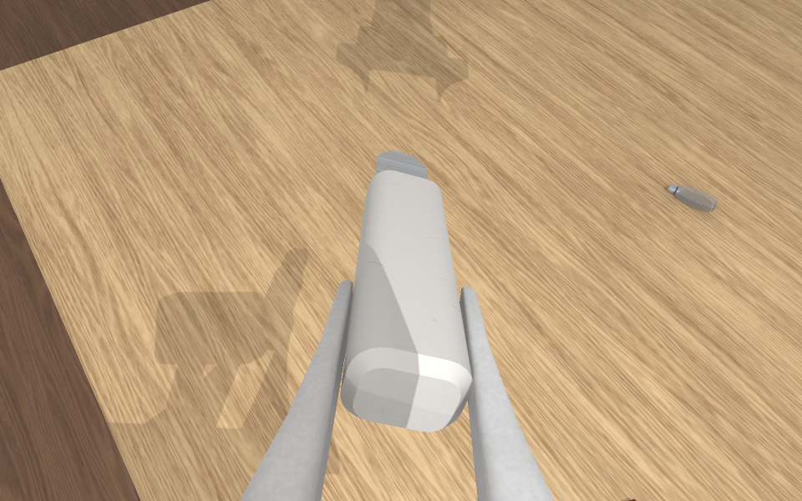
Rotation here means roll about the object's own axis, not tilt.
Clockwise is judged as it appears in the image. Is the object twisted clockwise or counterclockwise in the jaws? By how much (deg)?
13.4° clockwise
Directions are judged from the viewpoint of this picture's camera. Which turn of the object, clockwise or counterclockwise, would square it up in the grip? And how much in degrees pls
13.4° counterclockwise
